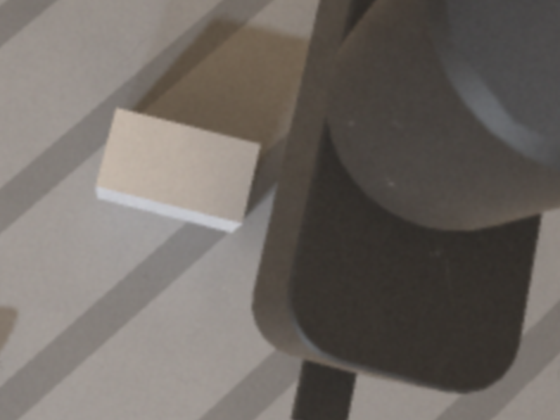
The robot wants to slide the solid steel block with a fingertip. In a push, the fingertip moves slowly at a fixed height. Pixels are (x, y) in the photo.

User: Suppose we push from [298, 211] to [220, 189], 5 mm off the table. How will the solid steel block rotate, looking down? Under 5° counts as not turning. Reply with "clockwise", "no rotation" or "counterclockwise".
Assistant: no rotation
